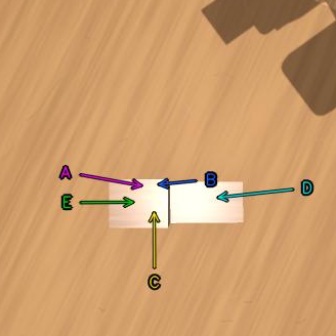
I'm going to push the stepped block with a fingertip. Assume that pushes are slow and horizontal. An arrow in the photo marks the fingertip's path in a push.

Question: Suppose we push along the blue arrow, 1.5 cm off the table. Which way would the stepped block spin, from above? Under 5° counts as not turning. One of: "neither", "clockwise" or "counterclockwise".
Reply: counterclockwise
